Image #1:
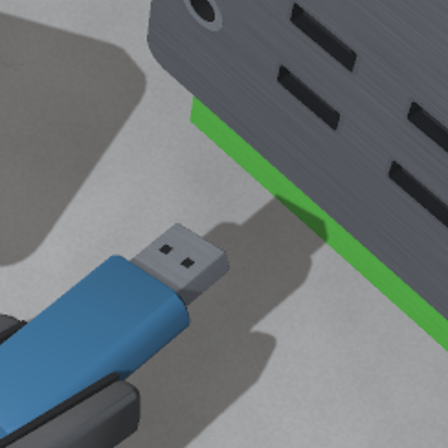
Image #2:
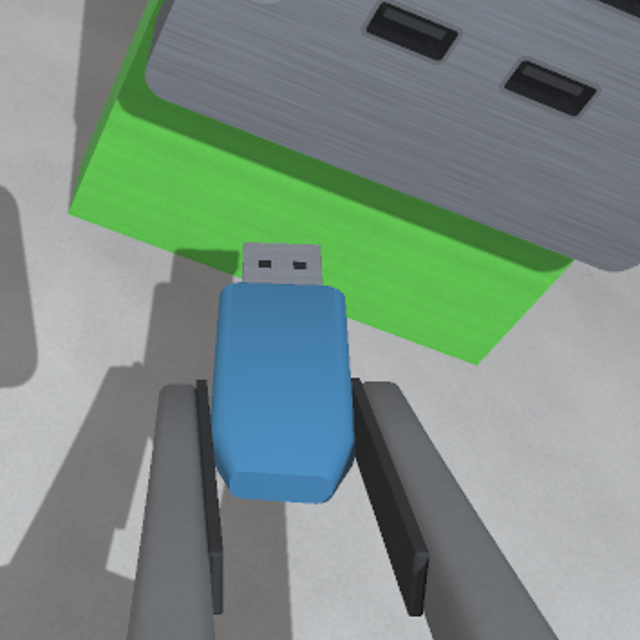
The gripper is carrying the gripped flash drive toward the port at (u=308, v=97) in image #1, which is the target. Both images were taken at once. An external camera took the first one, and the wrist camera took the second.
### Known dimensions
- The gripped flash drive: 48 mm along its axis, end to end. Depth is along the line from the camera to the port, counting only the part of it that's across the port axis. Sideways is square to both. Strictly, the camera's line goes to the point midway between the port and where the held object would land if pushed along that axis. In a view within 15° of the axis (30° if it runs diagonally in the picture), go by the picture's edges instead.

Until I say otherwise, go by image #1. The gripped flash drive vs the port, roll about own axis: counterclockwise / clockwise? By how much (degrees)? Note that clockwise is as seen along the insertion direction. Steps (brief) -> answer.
Across its tip, its midline runs from [179, 230] to [228, 260]
Matched to the port, that would run from [178, 222] to [229, 269]
So it's rolled about 23° counterclockwise
So: Counterclockwise, 23°
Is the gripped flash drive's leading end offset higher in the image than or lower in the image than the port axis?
Lower
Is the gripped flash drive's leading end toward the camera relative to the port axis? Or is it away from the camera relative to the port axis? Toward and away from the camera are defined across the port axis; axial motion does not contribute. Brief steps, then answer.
Image #1: tip at [203, 245], port at [308, 97]
Image #2: tip at [281, 253], port at [411, 31]
Let g be the gap along the axis, d the offset away from image #1's camera, and s the offset downward in image #1
s ≈ 7.7 mm
In image #1 it looks 29.2 mm out along the axis: 0.88 g + 0.48 d - 0.01 s = 29.2
In image #2 it looks -25.6 mm across the axis (right is positive): -0.87 d + 0.5 s = -25.6
Solving: g = 14.8 mm, d = 33.9 mm
So: Away
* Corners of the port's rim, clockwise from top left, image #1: [280, 63], [341, 114], [336, 132], [276, 81]
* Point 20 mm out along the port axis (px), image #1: [217, 171]
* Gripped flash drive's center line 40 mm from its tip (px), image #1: [25, 392]
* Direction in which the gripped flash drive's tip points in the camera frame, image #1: [0.75, -0.54, 0.39]
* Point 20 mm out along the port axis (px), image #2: [425, 100]
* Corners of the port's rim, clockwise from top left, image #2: [382, 0], [459, 32], [440, 62], [364, 31]
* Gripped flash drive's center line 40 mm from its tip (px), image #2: [280, 440]
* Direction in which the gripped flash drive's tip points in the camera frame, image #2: [0.15, -0.68, 0.72]
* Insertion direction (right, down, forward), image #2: [0.15, -0.68, 0.72]
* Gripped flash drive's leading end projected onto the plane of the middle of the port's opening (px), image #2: [281, 200]
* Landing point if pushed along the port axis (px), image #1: [265, 194]
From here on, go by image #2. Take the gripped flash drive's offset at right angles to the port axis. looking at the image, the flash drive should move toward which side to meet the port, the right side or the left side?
the right side
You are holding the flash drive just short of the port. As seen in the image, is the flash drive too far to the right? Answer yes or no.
No
